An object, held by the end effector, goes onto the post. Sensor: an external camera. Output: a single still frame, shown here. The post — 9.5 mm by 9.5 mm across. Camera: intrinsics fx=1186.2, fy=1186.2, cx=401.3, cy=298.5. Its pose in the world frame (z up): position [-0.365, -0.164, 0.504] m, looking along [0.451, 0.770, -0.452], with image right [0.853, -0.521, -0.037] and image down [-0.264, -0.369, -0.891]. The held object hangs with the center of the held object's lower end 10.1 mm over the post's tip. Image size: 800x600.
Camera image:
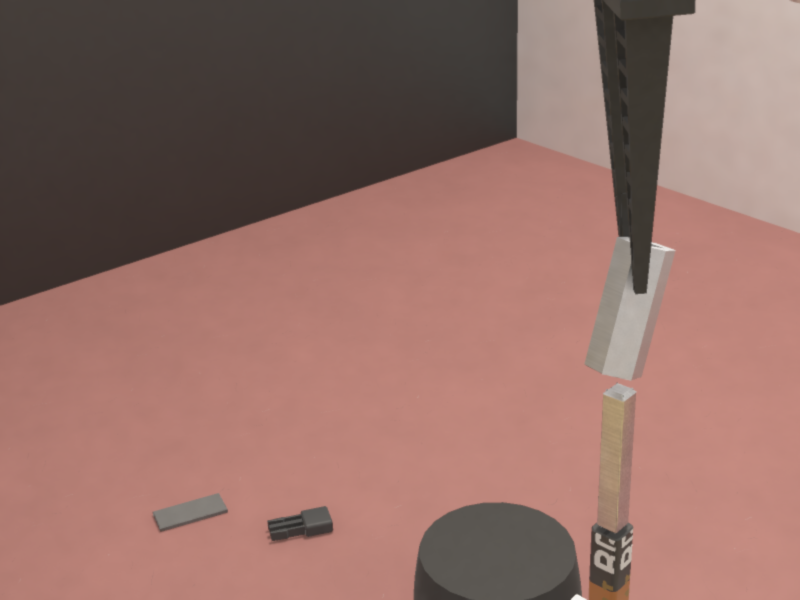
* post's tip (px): (619, 388)

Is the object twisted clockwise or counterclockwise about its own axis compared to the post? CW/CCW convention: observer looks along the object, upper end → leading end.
clockwise
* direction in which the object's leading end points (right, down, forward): [-0.22, 0.96, 0.19]

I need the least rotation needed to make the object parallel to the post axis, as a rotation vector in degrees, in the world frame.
[6, -21, 0]
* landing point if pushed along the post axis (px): (611, 394)

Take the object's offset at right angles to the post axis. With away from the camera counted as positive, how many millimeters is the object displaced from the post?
-4 mm

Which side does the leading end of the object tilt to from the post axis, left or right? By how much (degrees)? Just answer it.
left, 11°

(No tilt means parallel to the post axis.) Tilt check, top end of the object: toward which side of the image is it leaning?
Right

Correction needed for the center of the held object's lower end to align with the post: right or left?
right

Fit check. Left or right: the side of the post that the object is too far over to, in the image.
Left

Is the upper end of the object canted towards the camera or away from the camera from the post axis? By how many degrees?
away, 18°

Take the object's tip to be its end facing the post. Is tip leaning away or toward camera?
toward

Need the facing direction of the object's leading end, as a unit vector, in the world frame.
[-0.35, -0.10, -0.93]

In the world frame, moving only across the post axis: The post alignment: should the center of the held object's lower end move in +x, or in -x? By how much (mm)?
+x, 5 mm
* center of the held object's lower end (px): (612, 371)
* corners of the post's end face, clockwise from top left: (605, 389), (616, 381), (634, 387), (623, 396)
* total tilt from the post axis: 21°
